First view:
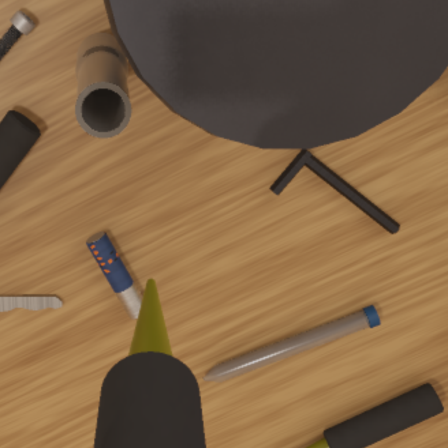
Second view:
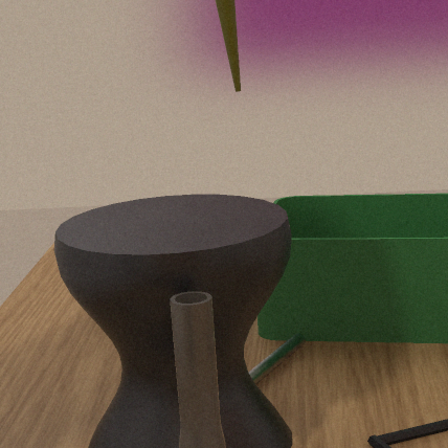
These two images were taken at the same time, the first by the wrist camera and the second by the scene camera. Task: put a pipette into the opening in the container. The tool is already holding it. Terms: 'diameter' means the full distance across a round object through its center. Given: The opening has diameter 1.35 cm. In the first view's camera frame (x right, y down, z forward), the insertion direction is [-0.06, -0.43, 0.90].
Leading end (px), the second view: (238, 91)
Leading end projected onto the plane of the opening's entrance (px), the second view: (249, 296)
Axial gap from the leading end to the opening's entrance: 81 mm
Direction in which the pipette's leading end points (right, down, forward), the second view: [0.16, 0.90, 0.40]
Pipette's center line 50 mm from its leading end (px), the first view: (150, 382)
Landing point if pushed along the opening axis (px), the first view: (135, 178)
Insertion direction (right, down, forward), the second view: [0.07, 0.92, 0.39]
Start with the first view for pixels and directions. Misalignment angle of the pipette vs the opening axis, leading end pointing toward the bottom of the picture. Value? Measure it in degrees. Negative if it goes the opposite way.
+4
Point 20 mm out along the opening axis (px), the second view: (187, 251)
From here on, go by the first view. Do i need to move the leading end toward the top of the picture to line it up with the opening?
Yes
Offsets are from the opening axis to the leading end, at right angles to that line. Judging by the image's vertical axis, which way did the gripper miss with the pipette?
Down
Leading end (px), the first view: (151, 282)
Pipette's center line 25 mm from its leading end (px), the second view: (228, 21)
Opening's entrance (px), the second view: (190, 298)
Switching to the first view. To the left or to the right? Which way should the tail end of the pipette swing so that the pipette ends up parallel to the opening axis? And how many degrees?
Right, 4°
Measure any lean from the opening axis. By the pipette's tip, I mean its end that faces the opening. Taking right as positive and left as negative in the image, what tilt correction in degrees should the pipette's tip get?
-4°
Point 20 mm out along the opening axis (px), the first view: (103, 125)
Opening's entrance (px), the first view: (103, 110)
